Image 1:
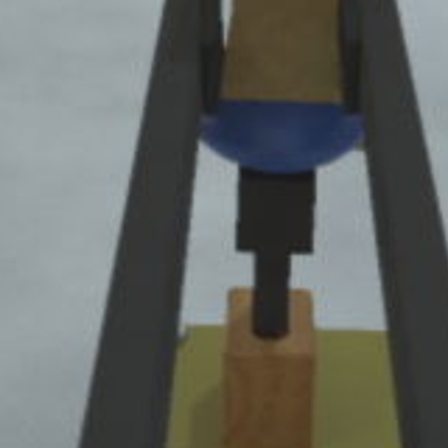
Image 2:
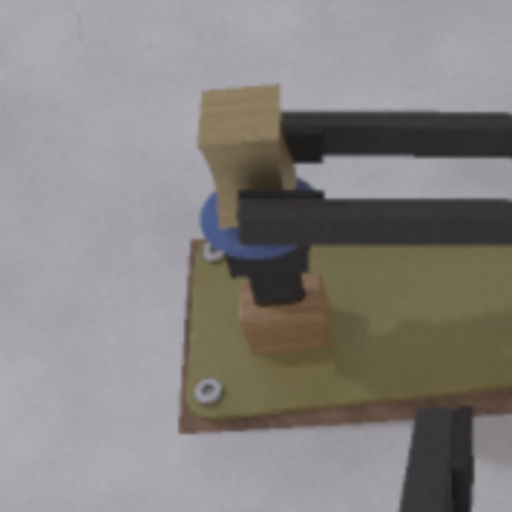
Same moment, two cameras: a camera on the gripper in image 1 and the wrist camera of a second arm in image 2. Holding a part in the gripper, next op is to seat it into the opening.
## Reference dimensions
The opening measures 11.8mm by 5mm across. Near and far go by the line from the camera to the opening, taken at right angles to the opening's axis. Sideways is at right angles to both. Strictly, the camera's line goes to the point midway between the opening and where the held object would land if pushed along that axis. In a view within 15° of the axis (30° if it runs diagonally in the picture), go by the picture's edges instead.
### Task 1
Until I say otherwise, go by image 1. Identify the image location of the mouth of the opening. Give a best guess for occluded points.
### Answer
[270, 318]

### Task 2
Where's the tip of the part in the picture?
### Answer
[269, 308]

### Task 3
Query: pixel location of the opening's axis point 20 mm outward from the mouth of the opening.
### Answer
[275, 168]

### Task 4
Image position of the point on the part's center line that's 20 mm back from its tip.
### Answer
[276, 162]

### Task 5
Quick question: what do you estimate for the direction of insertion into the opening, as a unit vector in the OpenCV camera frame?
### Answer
[-0.03, 0.98, 0.21]

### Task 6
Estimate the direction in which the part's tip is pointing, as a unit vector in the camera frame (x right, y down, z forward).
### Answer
[-0.04, 0.96, 0.28]

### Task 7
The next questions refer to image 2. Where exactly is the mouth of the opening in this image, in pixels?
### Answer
[279, 296]

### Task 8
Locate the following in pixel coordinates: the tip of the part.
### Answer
[278, 292]

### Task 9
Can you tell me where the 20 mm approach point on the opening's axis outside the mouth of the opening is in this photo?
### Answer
[259, 238]

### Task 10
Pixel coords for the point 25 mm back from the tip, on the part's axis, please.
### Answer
[261, 217]

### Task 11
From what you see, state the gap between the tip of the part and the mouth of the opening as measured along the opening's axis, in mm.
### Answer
1.4 mm

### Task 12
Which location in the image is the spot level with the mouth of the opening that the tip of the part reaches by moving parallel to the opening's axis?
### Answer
[279, 296]

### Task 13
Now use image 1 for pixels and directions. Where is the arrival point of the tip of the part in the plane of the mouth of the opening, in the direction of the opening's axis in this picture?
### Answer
[269, 318]

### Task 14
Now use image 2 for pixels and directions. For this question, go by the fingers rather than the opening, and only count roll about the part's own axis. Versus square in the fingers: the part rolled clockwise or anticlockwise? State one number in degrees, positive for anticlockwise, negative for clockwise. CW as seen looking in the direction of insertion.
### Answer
0

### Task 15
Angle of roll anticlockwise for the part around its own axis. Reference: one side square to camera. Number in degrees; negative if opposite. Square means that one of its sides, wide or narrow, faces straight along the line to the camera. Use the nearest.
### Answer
-11

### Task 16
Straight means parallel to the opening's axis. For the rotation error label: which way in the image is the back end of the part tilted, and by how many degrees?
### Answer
Right, 4°

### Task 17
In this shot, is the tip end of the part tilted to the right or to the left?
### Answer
It's tilted to the left.

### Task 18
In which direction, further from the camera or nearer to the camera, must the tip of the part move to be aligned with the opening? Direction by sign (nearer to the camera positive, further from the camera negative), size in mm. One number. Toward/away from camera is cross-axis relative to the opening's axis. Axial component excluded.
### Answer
-0.1

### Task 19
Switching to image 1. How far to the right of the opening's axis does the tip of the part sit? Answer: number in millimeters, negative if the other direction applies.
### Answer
-0.1
